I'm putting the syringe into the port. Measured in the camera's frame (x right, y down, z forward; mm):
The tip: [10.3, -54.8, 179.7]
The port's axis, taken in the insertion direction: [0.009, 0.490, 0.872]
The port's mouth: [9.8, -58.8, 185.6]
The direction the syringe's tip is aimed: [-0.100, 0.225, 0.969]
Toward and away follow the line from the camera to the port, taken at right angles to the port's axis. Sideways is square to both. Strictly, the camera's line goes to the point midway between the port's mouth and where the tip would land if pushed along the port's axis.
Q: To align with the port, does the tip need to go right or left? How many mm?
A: left, 1 mm
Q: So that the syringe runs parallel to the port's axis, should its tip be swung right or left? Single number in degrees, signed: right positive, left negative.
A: 7
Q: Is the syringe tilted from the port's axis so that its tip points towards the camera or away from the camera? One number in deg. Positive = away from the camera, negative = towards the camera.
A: 16
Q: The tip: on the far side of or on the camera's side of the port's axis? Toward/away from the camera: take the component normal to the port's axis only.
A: camera's side
